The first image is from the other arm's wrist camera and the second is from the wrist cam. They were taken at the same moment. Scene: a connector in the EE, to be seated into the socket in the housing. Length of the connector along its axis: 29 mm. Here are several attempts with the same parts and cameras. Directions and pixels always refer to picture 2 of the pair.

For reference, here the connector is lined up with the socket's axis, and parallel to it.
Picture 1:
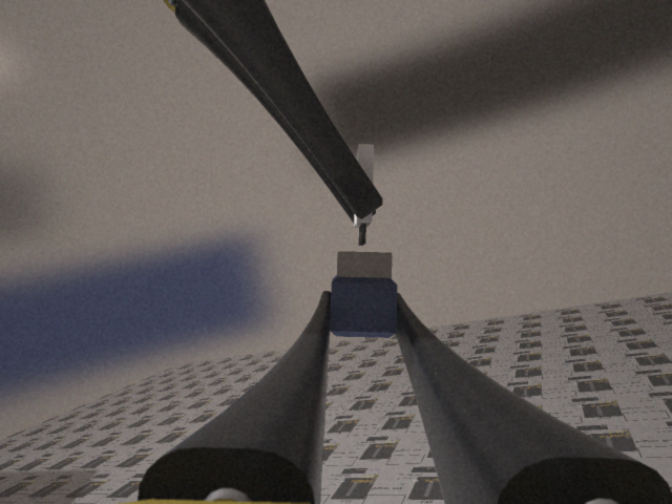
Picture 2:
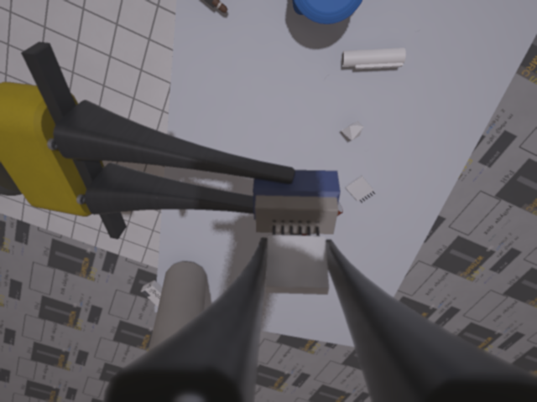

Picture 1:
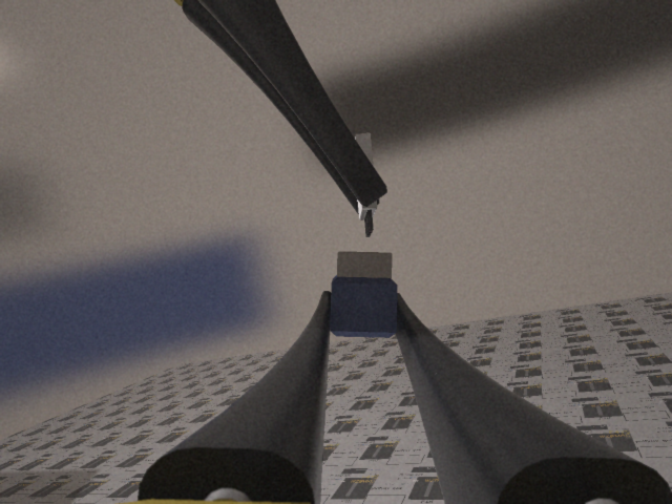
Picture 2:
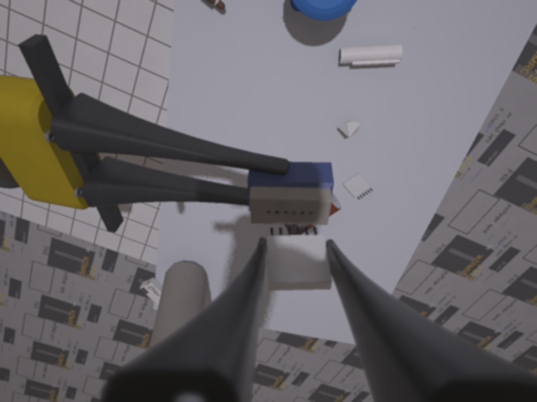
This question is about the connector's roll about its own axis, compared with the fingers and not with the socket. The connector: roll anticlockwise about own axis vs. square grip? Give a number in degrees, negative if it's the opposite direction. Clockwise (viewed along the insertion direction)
0
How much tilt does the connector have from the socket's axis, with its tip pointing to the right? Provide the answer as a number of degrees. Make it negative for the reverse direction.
-4
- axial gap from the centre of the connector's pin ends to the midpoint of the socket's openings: 6.2 mm

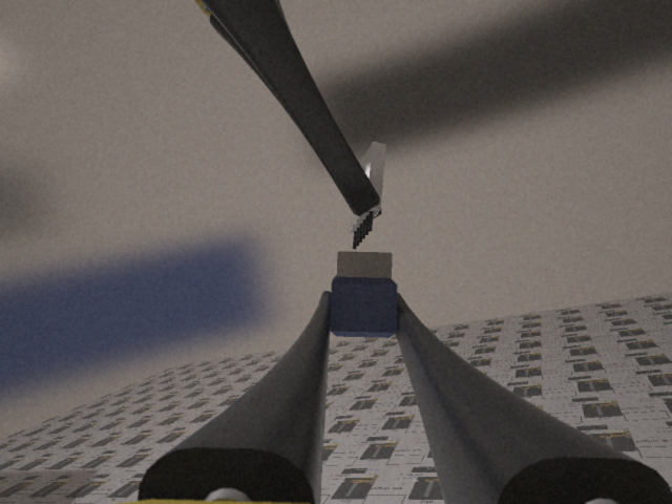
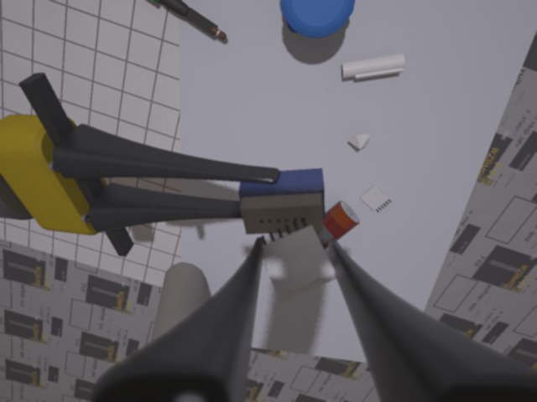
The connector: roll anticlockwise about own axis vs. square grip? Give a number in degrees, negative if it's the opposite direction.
18
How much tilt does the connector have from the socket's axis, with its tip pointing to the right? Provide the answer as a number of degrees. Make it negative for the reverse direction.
-19
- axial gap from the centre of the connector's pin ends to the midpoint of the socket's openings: 4.1 mm

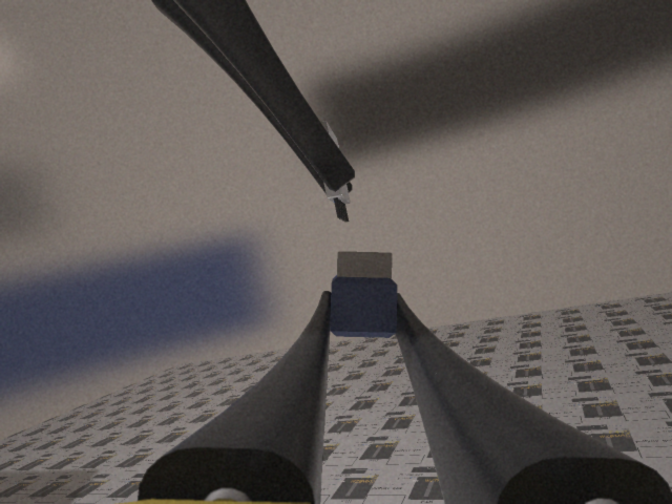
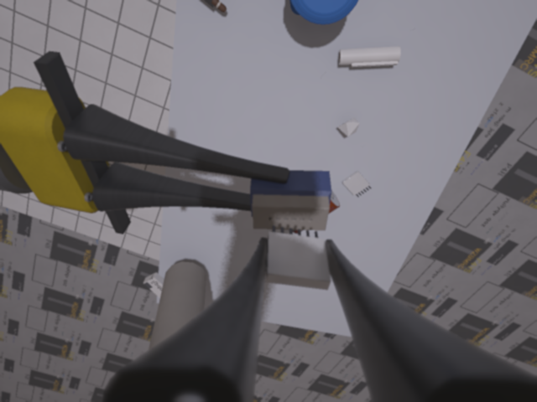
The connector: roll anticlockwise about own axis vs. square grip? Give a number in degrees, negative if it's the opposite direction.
-8
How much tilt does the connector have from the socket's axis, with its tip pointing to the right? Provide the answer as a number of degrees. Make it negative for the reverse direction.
-2
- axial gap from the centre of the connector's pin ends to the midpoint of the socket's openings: 10.5 mm
